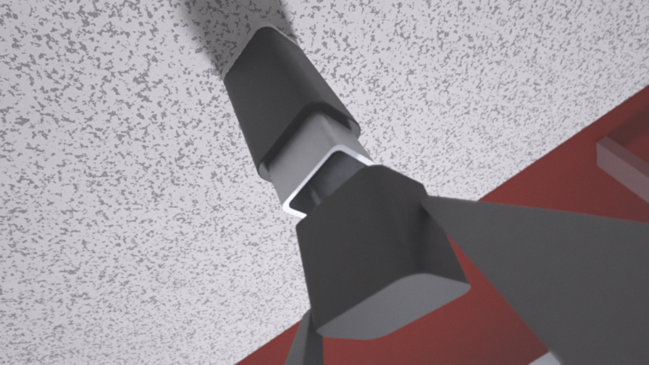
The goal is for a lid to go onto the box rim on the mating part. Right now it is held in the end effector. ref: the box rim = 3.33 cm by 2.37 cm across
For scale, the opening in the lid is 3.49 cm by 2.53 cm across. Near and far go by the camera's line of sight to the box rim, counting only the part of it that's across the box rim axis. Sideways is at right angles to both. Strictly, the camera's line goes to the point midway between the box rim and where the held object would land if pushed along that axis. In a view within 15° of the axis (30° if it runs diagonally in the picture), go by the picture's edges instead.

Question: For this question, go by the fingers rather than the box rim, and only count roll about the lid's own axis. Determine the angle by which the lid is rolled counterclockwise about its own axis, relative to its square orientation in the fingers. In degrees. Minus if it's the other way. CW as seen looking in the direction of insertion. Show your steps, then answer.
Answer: Across its leading end, its midline runs from (320, 239) to (403, 173)
Square in the fingers, that would run from (311, 235) to (411, 179)
So it's rolled about 13° counterclockwise
Answer: 13
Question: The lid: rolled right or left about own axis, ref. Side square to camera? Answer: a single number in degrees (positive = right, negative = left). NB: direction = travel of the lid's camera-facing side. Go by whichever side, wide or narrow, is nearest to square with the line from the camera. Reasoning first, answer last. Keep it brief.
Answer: Across its leading end, its midline runs from (320, 239) to (403, 173)
Square to the camera, that would run from (302, 226) to (417, 190)
So it's rolled about 35° left
Answer: -35
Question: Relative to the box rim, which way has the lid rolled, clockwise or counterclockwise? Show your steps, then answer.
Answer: Across its leading end, its midline runs from (320, 239) to (403, 173)
Matched to the box rim, that would run from (317, 238) to (406, 175)
So it's rolled about 4° counterclockwise
Answer: counterclockwise
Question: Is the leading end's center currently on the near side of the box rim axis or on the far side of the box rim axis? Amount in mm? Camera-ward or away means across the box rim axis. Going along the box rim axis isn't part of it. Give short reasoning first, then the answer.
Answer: Leading end at (359, 209), box rim at (330, 187)
Gap along the axis ≈ 21.5 mm
Pushed straight on, it lands at (334, 167)
Its miss has a component of 15.1 px to the near side
Scale that way ≈ 1.93 px/mm
Offset = 15.1 / 1.93 = 7.8 mm
Answer: near side, 7.8 mm
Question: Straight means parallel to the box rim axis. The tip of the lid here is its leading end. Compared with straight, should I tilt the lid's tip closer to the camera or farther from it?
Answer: Farther from the camera.
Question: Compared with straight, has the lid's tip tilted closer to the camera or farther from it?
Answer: Closer to the camera.
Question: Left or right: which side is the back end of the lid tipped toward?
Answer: Left
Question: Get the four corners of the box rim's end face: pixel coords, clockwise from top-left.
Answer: (337, 141), (380, 166), (324, 226), (278, 209)
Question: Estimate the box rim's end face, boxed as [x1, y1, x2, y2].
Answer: [278, 141, 380, 226]
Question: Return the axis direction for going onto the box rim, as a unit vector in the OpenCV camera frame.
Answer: [-0.35, -0.63, 0.69]
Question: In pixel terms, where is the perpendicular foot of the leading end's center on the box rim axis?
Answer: (353, 229)
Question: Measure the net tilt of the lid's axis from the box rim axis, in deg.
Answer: 12°
